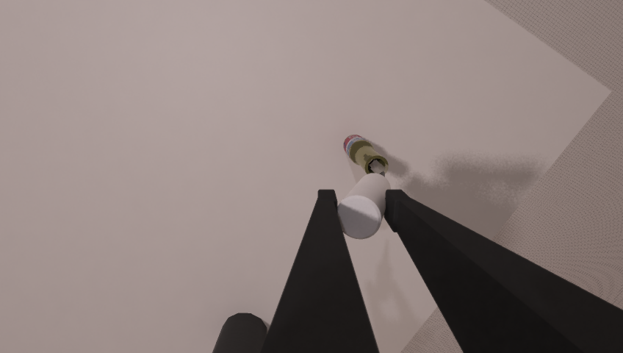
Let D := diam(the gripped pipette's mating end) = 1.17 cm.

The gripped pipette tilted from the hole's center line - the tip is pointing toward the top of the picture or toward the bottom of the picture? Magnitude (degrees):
down, 3 degrees

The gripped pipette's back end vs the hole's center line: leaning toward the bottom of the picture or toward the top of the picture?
up

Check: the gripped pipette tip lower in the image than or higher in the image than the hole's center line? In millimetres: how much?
higher, 2.6 mm

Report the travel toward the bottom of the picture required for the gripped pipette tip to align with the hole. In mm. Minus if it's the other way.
+2.6

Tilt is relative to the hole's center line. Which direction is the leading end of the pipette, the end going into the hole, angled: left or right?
right

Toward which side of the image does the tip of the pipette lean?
Right

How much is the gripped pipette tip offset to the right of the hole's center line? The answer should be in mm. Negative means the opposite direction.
-2.4

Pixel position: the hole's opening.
(376, 167)

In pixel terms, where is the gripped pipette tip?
(383, 173)

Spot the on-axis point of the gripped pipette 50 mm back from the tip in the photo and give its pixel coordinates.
(374, 188)

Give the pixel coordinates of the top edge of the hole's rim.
(377, 158)

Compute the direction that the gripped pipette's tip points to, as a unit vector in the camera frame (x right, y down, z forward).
[0.34, -0.19, 0.92]

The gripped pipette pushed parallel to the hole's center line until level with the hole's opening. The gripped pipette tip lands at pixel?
(373, 164)
